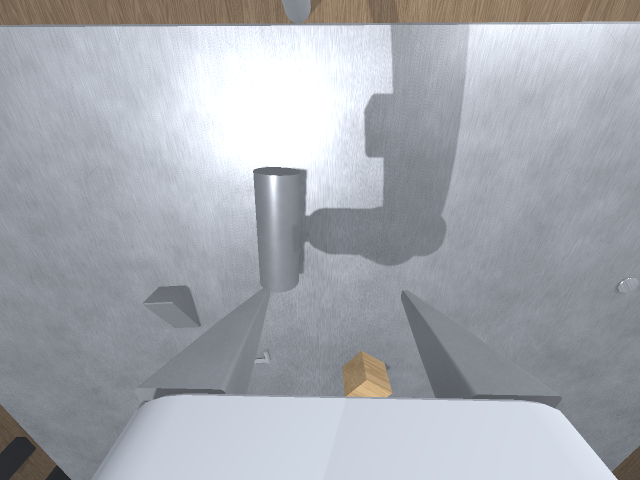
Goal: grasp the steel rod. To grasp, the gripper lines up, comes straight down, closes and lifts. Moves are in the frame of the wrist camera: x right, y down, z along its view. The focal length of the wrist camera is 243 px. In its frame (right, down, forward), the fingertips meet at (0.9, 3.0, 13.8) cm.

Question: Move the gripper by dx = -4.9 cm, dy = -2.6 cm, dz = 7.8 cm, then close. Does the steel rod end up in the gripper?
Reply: No.

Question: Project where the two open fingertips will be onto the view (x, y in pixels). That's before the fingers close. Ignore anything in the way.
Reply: (232, 242) and (316, 244)

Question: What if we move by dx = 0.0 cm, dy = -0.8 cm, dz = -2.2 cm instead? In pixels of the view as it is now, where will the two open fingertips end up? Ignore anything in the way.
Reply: (260, 282) and (416, 286)

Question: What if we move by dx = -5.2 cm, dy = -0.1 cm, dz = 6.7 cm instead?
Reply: (225, 272) and (313, 274)
